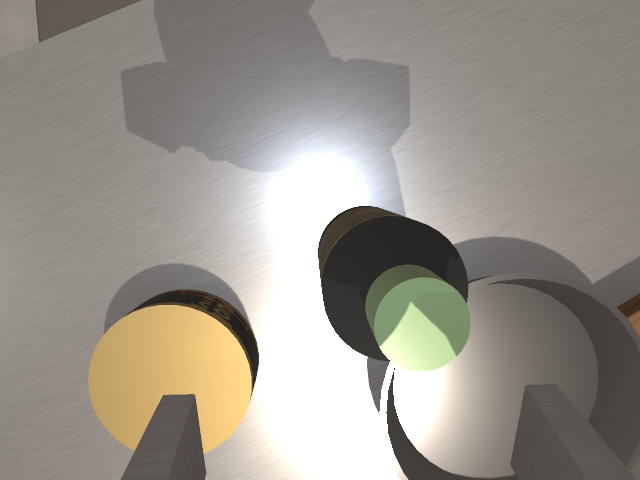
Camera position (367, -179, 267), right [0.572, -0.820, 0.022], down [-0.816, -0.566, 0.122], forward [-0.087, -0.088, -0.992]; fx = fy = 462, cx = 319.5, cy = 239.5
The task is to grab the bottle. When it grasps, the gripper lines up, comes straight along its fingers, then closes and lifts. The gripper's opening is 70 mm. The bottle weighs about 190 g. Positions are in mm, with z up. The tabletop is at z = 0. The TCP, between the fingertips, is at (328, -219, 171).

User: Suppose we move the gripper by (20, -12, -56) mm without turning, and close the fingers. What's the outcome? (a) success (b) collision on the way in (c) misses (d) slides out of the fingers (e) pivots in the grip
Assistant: a
